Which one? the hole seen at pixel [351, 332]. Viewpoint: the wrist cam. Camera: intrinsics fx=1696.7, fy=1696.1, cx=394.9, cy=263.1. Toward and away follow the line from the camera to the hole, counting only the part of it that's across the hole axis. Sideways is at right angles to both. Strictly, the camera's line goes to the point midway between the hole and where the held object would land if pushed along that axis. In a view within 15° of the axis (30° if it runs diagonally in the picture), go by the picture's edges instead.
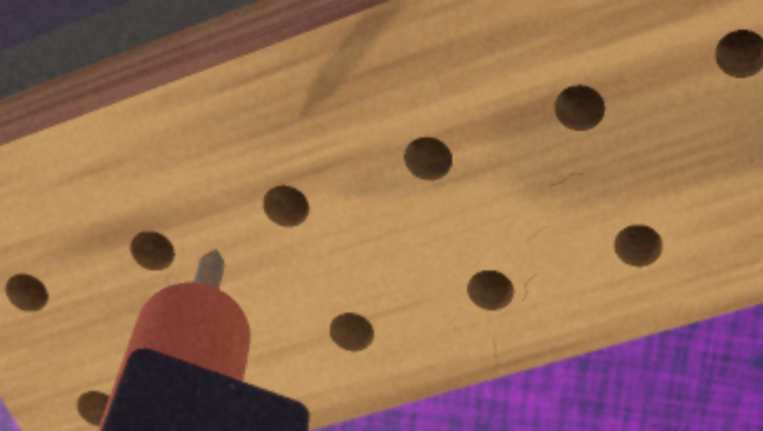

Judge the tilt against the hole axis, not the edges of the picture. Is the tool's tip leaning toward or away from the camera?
It's leaning away from the camera.
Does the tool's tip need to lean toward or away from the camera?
It needs to lean toward the camera.
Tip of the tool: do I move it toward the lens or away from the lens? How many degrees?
Toward the lens, 11°
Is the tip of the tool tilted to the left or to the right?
The tip is tilted to the left.
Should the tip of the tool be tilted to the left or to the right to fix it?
The tip should be tilted to the right.
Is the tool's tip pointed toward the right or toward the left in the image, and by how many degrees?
Toward the left, 5°
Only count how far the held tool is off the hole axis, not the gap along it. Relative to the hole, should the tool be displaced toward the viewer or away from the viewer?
Away from the viewer
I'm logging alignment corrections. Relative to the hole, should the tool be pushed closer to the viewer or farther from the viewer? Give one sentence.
It should be pushed farther from the viewer.
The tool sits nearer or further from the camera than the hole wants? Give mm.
Nearer, 10 mm.
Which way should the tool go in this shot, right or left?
It should go right.
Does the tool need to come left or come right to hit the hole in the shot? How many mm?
Right, 16 mm
